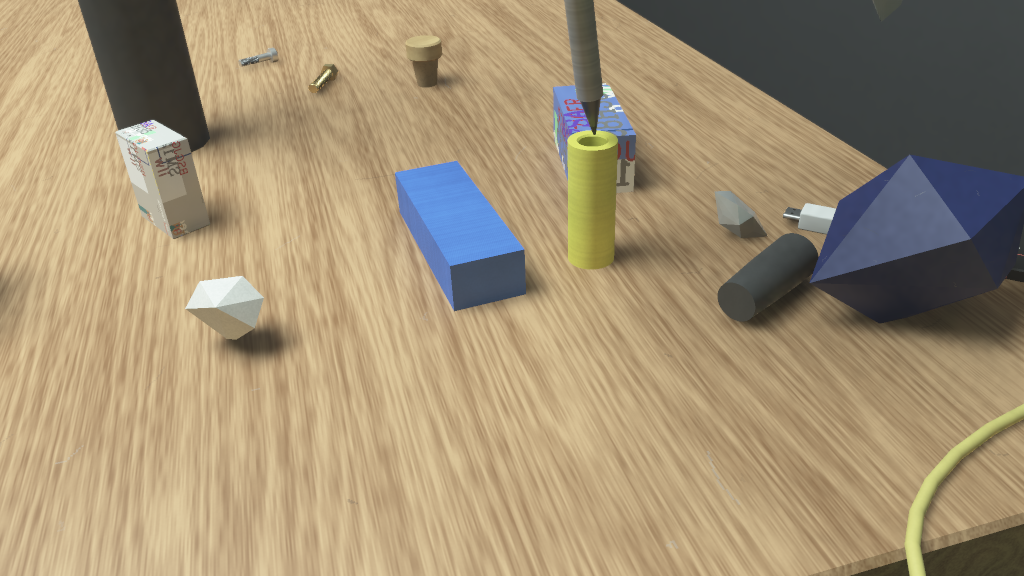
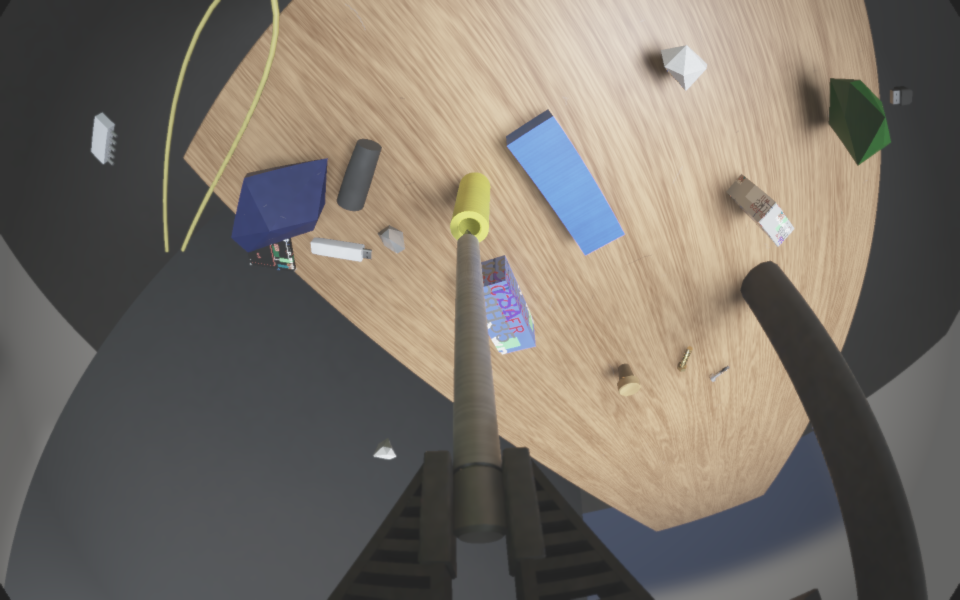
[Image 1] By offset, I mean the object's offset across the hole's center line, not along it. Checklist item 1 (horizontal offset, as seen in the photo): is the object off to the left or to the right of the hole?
Right
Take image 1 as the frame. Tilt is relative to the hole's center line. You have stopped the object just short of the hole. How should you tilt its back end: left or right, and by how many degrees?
Right, 7°
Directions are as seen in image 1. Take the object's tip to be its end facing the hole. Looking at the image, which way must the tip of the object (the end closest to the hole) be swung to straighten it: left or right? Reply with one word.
left
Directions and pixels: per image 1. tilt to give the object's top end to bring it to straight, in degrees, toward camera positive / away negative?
-8°
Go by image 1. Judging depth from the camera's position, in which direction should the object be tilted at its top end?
Away from the camera's position
